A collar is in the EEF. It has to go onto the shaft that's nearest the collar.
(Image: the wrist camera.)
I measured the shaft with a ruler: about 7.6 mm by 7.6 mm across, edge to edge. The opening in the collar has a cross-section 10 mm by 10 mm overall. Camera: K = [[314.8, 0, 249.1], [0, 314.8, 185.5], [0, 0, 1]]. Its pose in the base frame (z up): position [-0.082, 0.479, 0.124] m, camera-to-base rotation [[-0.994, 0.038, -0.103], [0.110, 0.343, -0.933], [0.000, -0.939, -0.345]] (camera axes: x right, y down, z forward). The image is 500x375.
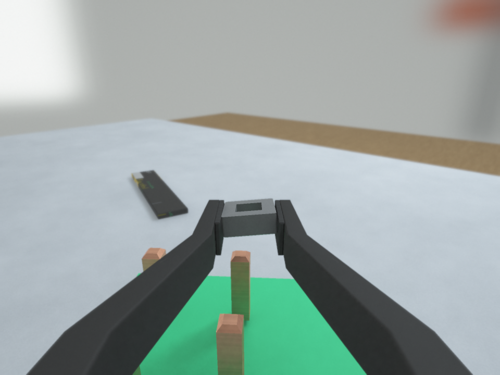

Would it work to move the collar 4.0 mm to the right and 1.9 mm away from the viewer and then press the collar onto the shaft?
Not yet. That move goes the wrong way. Tilt the collar's upper end 5° to the right and 7° toward the viewer, pivoting on its bottom. Roll it 3° clockwise, as seen from its upper end. Shift the collar 4.0 mm to the left and 1.9 mm away from the viewer. Then slide it straight on.

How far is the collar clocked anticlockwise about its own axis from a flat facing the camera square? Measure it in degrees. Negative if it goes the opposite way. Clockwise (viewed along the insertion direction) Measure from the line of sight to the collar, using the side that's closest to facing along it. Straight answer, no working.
-2

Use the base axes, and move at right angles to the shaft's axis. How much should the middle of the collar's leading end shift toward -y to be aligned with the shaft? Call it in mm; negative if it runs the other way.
2.2

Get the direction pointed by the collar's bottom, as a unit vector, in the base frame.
[-0.07, 0.13, -0.99]

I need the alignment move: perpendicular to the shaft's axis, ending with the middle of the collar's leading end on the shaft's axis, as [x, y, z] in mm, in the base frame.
[3.8, -2.2, 0.0]

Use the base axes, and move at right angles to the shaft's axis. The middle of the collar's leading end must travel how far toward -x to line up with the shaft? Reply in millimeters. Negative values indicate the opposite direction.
-3.8

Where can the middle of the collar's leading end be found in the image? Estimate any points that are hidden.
(250,226)

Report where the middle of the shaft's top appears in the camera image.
(240,253)

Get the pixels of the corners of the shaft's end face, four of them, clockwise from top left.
(235,250), (246,250), (245,256), (234,256)

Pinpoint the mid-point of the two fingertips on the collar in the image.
(249,214)

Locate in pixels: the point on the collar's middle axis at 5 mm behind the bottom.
(249,214)

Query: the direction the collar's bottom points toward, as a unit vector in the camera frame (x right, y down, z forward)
[0.08, 0.97, 0.23]

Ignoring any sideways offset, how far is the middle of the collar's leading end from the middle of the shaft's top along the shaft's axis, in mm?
13.4 mm

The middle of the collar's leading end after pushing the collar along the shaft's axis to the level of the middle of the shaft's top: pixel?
(250,255)
